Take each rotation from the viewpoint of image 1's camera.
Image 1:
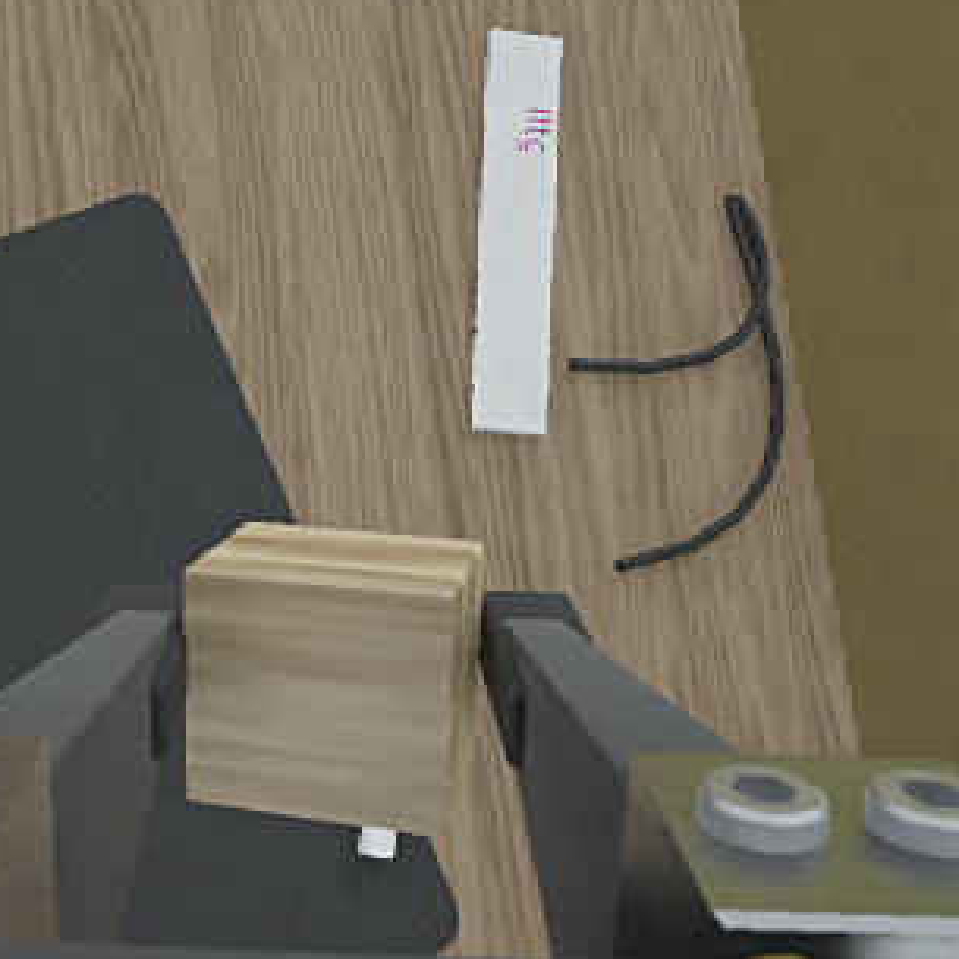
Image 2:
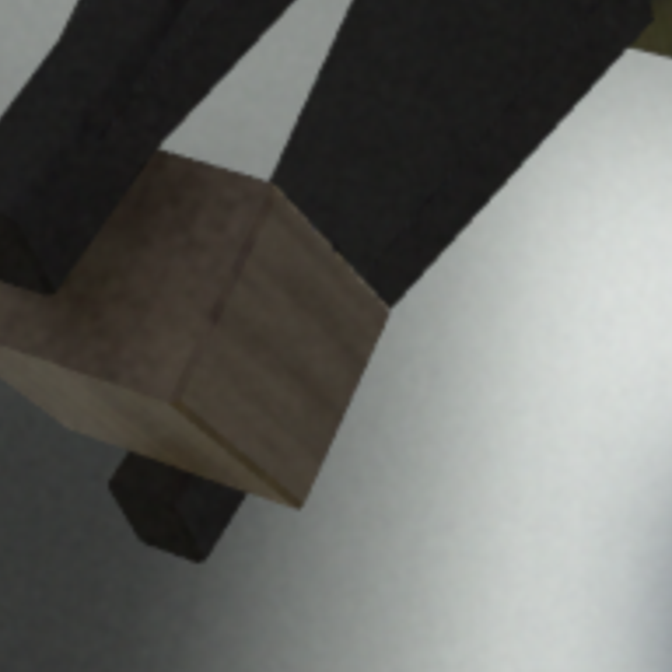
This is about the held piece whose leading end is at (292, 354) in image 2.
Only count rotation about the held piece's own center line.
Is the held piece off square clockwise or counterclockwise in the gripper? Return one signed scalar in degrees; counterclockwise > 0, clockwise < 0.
-14
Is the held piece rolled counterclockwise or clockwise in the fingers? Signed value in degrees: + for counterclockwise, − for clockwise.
-14
